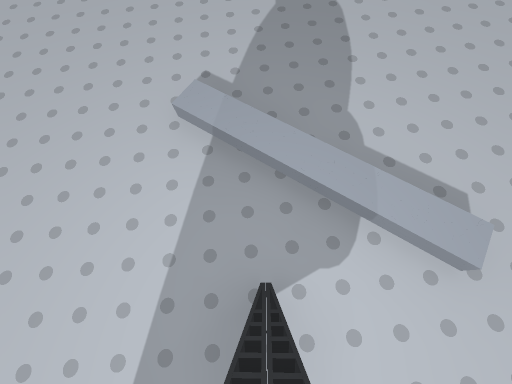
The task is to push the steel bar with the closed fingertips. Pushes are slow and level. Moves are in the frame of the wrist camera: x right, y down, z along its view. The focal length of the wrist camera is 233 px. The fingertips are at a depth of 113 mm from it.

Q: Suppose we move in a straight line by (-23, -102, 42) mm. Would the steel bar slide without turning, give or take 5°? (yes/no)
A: no

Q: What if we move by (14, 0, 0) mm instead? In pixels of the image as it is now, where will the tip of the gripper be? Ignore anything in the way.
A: (294, 291)
